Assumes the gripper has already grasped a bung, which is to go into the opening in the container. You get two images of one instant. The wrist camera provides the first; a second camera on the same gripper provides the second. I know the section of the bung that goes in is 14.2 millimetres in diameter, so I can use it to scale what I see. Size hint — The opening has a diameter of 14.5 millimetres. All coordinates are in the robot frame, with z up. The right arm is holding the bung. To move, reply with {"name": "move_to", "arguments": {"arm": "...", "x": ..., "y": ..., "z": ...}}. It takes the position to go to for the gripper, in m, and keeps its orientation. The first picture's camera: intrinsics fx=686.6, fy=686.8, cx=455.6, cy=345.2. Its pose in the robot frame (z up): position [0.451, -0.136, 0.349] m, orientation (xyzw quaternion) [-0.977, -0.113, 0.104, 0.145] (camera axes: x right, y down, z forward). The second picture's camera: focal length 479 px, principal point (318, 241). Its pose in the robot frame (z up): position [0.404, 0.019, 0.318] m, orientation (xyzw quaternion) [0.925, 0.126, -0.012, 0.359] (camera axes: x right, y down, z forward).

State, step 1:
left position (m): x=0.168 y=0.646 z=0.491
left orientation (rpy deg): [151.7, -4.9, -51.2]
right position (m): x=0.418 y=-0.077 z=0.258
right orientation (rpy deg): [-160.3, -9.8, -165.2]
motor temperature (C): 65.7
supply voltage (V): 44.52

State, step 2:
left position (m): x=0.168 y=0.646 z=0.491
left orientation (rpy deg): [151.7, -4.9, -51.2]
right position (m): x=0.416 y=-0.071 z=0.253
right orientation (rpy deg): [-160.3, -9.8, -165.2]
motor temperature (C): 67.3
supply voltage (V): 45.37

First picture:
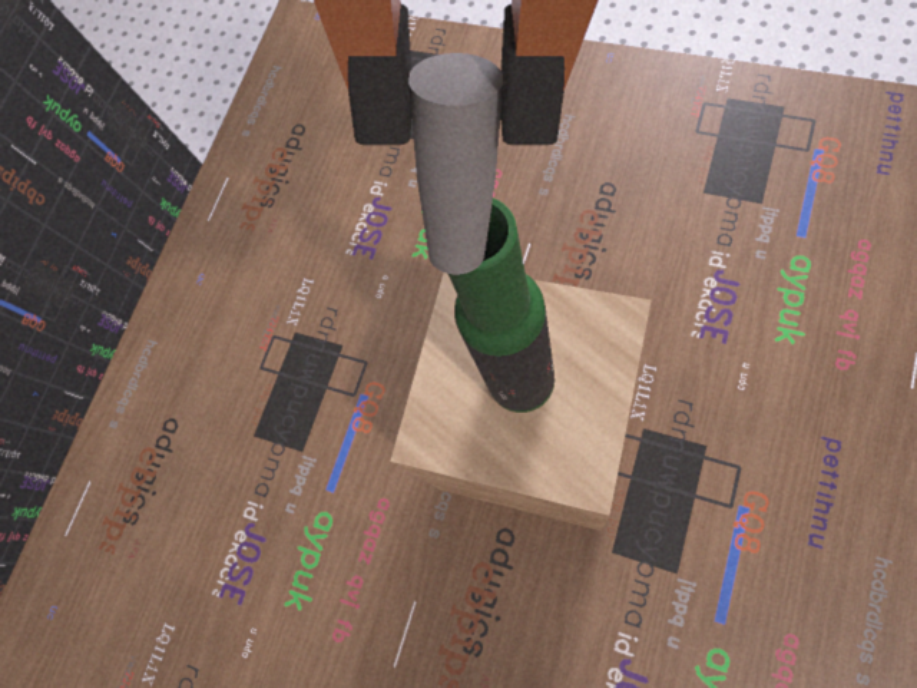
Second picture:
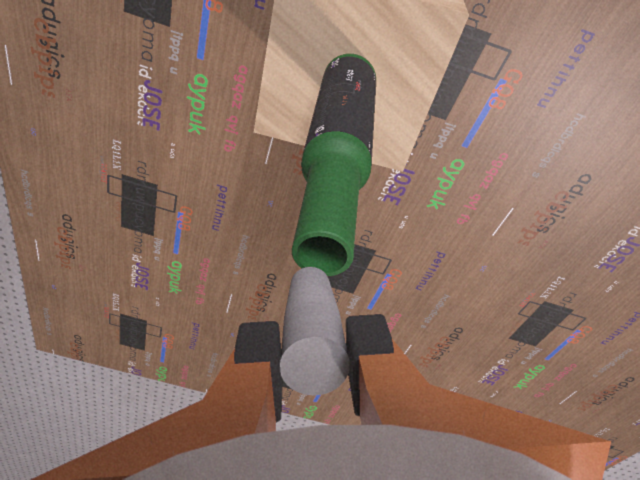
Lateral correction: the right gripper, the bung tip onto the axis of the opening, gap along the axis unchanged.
{"name": "move_to", "arguments": {"arm": "right", "x": 0.417, "y": -0.063, "z": 0.253}}
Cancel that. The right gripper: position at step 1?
x=0.418 y=-0.077 z=0.258
